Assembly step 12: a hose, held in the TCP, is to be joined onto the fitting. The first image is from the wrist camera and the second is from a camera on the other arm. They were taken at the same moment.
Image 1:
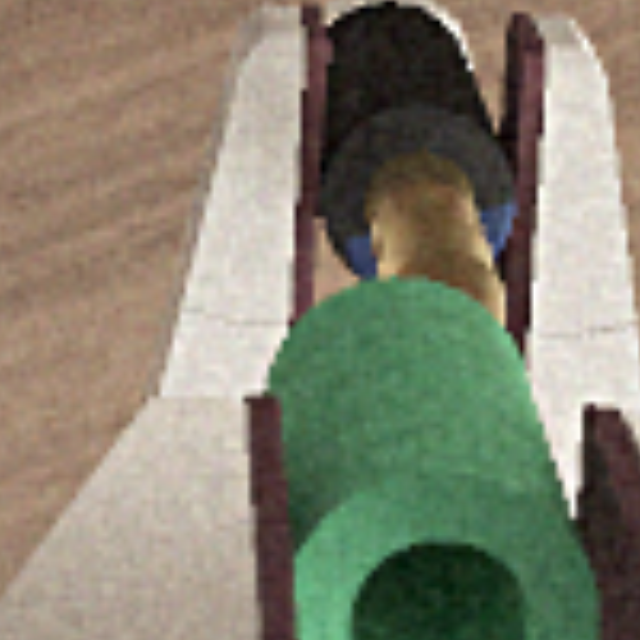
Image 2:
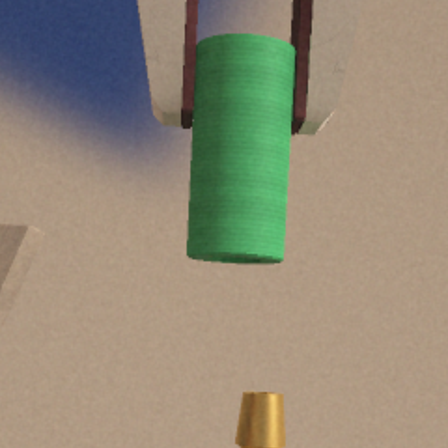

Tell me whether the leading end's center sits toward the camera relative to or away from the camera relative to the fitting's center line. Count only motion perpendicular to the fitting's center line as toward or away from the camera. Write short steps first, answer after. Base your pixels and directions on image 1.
Image 1: leading end at (396, 404), fitting at (456, 346)
Image 2: leading end at (234, 259), fitting at (263, 392)
Let g be the gap along the axis, d the offset away from image 1's camera, and s the offset to the right in image 1
s ≈ -3.5 mm
In image 1 it looks 1.8 mm out along the axis: 0.32 g + 0.95 d + 0.03 s = 1.8
In image 2 it looks 16.7 mm out along the axis: 1.0 g - 0.05 d + 0.02 s = 16.7
Solving: g = 16.6 mm, d = -3.6 mm
Answer: toward

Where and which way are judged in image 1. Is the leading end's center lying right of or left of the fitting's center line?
left
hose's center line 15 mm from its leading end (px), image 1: (419, 523)
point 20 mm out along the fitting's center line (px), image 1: (491, 483)
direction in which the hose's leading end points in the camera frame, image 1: [-0.06, -0.14, 0.99]
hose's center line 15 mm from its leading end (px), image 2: (241, 138)
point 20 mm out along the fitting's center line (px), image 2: (271, 232)
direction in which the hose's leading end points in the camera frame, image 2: [-0.05, 0.99, 0.09]
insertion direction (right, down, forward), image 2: [-0.05, 0.99, 0.09]
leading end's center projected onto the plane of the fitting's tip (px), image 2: (228, 390)
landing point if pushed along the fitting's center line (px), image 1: (375, 298)
